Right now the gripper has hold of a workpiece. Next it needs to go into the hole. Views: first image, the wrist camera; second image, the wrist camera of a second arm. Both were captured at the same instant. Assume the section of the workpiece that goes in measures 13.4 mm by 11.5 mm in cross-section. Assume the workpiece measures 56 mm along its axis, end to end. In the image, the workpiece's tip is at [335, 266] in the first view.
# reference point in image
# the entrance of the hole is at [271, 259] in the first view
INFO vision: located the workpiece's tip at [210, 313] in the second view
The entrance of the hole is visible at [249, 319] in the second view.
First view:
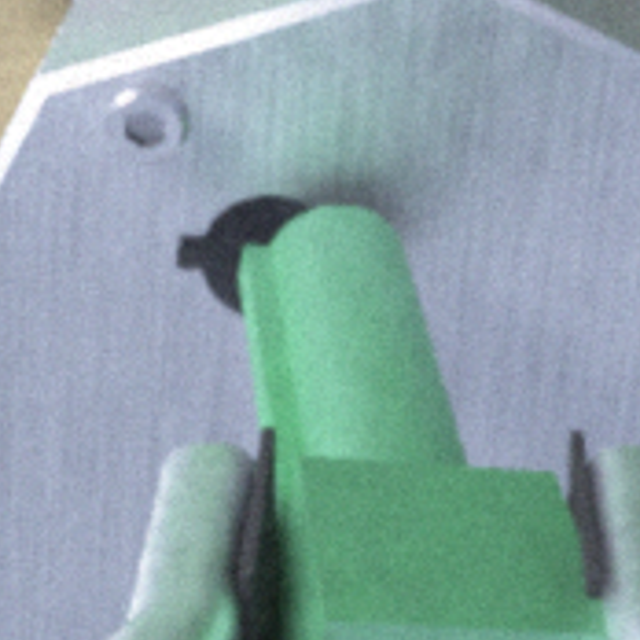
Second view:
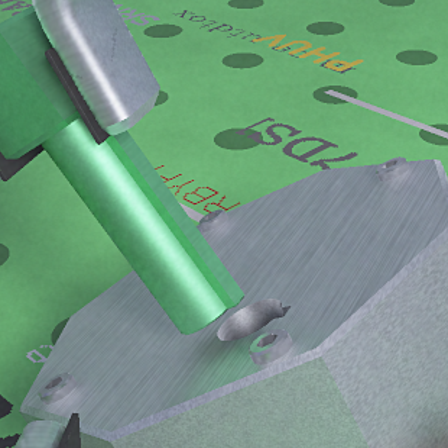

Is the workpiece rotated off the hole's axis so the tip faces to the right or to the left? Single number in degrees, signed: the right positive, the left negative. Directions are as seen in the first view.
-9.1
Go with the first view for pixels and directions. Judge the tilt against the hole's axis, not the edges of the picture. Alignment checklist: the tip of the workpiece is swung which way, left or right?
left
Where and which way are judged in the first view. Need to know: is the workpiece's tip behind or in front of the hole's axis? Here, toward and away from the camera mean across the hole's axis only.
in front
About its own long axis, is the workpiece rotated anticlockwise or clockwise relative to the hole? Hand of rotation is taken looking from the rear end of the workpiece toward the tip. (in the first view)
clockwise
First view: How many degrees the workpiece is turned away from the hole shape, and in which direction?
4.9° clockwise
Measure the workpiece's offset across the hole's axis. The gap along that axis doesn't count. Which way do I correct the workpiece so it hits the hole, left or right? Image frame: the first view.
left
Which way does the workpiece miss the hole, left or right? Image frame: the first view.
right
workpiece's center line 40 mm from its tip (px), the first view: [406, 580]
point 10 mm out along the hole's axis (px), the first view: [261, 320]
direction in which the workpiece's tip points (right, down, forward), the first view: [-0.16, -0.35, 0.92]
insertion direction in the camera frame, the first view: [0.00, -0.34, 0.94]
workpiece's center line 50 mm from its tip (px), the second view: [25, 60]
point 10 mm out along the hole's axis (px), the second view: [222, 268]
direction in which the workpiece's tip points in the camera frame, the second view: [0.55, 0.81, 0.20]
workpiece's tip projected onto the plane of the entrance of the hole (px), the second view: [219, 330]
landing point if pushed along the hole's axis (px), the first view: [337, 247]
